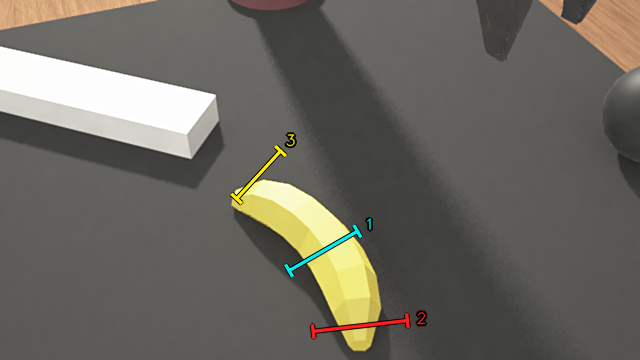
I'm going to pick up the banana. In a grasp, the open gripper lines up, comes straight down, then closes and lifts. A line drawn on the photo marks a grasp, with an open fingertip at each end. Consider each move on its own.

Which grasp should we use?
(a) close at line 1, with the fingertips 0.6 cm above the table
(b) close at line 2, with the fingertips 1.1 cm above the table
(a)
